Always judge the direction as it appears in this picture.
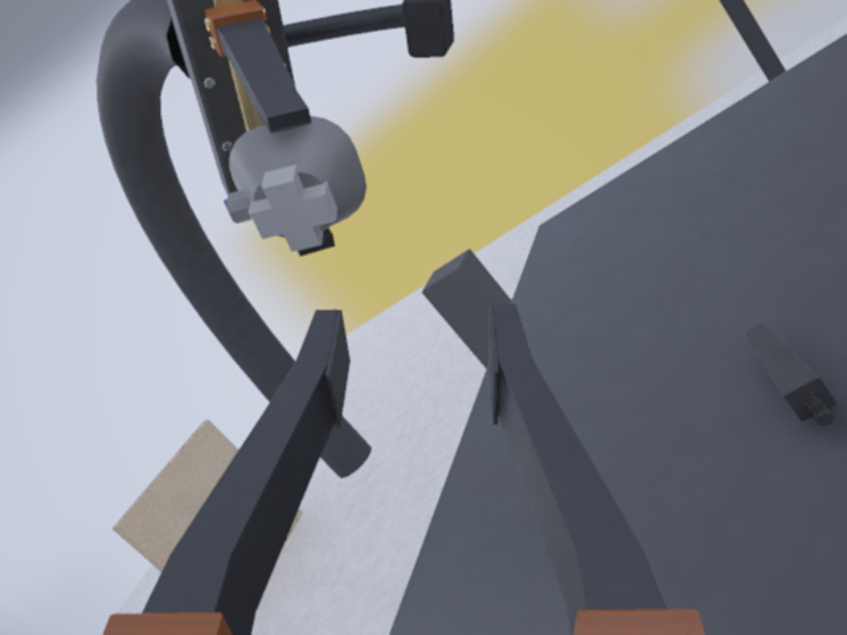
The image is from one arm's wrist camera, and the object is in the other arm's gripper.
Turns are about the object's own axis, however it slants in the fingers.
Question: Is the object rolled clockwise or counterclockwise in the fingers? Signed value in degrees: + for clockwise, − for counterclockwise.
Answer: -10

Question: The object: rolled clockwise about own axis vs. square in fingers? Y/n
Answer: No
